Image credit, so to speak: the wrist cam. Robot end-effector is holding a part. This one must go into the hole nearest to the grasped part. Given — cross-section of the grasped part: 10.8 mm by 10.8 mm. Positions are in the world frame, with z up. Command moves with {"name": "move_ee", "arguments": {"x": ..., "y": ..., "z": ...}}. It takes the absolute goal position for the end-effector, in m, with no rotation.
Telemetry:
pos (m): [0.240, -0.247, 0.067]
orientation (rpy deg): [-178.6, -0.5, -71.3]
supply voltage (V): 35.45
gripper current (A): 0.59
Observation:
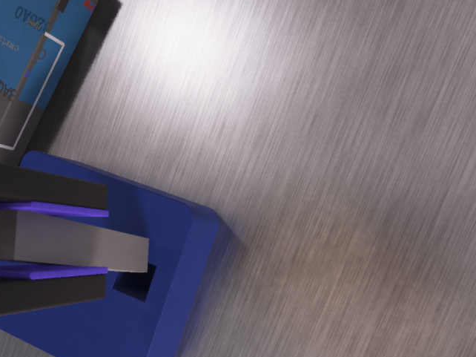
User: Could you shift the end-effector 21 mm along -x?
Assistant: {"name": "move_ee", "arguments": {"x": 0.219, "y": -0.247, "z": 0.067}}

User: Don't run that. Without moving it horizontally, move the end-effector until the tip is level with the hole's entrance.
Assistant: {"name": "move_ee", "arguments": {"x": 0.240, "y": -0.247, "z": 0.066}}

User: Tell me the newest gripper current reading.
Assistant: 0.59 A
